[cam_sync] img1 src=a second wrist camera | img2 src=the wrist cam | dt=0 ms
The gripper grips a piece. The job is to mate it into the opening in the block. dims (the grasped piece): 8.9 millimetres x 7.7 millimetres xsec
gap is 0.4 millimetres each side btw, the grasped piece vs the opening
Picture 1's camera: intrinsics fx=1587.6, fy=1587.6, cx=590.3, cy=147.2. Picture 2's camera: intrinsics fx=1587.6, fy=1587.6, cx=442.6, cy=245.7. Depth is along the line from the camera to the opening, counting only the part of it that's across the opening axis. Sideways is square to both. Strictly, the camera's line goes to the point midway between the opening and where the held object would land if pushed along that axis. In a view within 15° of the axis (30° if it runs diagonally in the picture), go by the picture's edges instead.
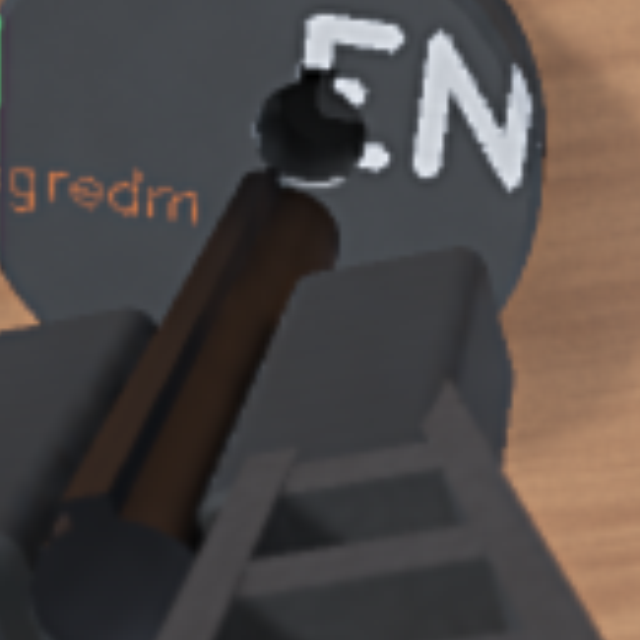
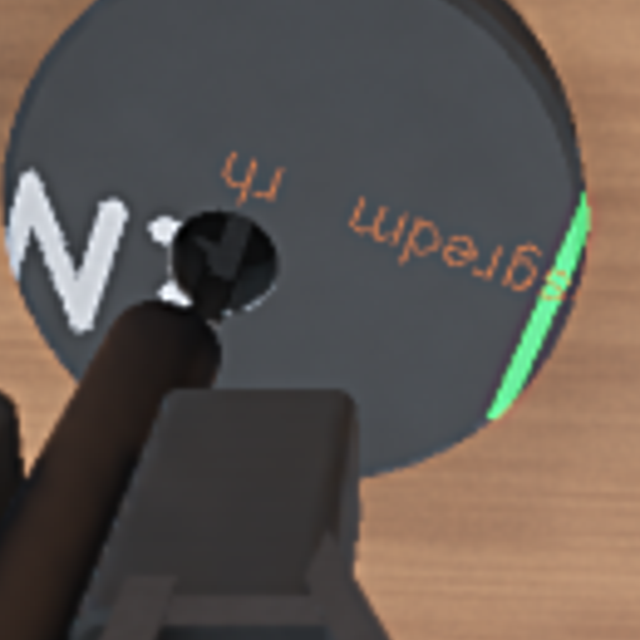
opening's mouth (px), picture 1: (310, 135)
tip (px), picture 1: (281, 240)
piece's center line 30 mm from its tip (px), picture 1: (172, 484)
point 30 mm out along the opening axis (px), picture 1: (220, 314)
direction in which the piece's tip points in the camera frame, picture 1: [-0.01, -0.33, 0.94]
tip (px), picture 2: (163, 352)
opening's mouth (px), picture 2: (222, 262)
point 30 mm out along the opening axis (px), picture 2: (141, 457)
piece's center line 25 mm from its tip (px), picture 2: (59, 571)
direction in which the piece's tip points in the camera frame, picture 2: [0.05, -0.39, 0.92]
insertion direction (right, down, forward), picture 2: [0.03, -0.37, 0.93]
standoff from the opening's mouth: 18 mm
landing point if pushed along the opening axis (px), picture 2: (208, 250)
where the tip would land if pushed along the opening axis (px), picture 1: (326, 145)
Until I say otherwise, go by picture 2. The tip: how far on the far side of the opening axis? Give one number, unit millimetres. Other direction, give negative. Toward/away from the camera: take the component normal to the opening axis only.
0
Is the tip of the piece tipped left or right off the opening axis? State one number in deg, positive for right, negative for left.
1
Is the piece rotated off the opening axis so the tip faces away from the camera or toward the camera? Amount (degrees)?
toward, 1°
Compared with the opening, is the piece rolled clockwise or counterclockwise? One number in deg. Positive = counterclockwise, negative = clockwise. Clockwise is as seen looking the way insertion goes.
21
